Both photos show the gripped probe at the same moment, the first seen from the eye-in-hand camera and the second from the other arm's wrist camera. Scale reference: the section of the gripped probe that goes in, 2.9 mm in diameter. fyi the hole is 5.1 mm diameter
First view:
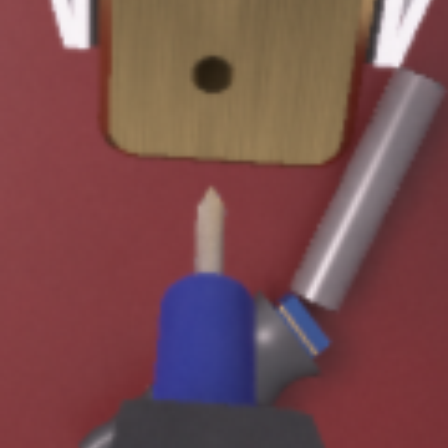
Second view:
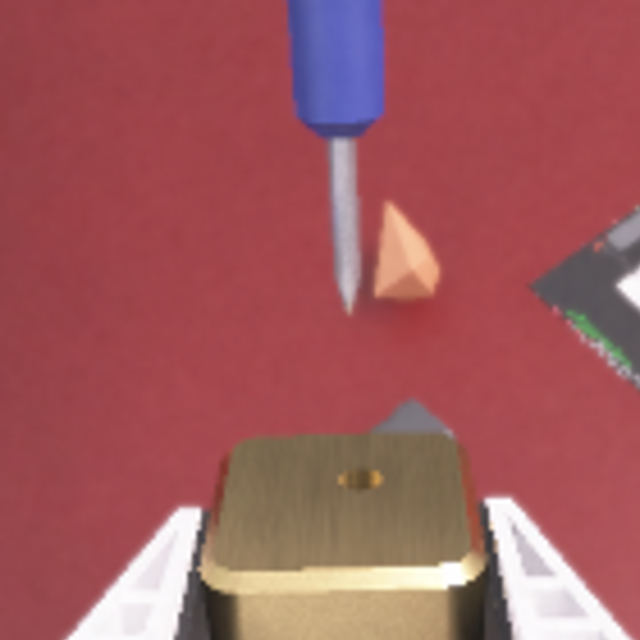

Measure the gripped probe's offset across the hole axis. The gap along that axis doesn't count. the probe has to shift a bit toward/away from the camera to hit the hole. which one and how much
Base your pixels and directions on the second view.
toward, 2.9 mm
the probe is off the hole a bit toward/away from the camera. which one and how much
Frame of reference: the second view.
away, 2.9 mm
